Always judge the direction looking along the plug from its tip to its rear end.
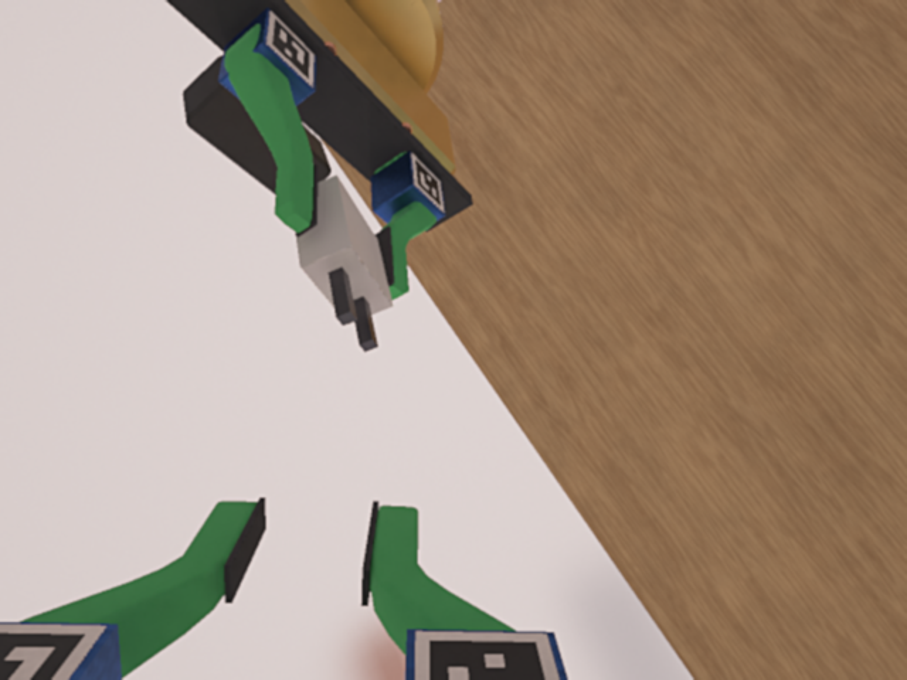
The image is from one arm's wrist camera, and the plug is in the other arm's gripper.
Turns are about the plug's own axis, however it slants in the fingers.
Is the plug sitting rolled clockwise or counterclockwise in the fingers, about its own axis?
clockwise
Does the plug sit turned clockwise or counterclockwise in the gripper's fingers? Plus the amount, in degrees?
clockwise, 17°
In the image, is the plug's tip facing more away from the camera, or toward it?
toward
